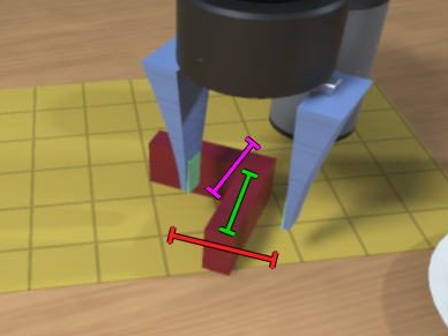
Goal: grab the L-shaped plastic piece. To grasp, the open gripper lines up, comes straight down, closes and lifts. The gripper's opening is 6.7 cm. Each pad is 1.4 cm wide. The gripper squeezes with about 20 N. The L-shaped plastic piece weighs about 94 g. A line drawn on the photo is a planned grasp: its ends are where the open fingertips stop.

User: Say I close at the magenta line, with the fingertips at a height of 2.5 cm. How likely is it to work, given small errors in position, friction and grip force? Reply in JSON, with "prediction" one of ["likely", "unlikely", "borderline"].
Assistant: {"prediction": "likely"}
